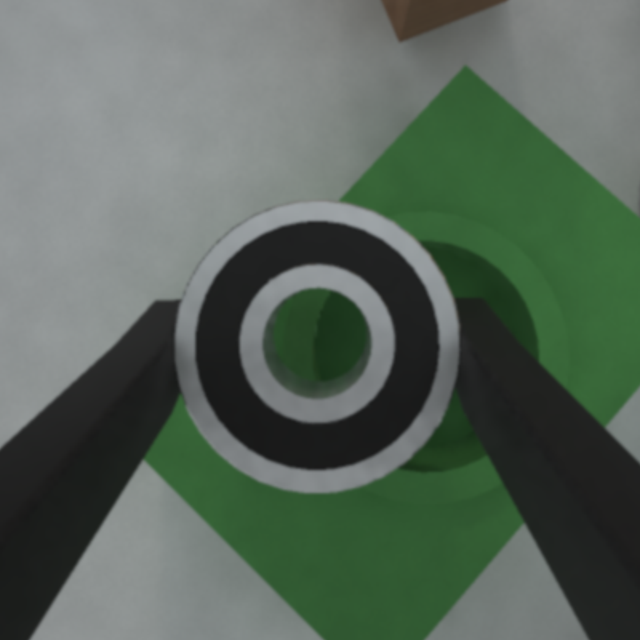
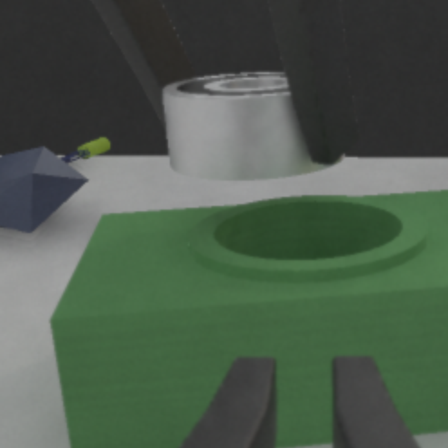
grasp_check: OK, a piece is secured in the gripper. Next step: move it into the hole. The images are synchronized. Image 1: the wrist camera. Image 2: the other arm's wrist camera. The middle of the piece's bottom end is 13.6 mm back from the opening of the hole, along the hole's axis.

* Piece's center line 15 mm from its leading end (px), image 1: (317, 340)
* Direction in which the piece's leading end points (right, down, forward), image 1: [0.00, 0.13, 0.99]
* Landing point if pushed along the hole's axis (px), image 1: (321, 328)
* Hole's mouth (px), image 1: (425, 354)
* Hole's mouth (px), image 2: (308, 227)

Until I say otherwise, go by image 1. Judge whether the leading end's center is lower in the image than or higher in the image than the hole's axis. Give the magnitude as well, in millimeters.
Higher, 5 mm
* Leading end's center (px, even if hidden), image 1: (320, 333)
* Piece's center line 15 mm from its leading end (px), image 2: (254, 100)
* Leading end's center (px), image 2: (258, 158)
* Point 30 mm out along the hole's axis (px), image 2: (302, 104)
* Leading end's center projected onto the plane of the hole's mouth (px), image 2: (261, 208)

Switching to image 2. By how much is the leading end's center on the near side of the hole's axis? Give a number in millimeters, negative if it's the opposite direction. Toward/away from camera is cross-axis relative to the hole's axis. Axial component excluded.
-18

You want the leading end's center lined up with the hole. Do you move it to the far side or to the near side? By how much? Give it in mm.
Near side, 18 mm
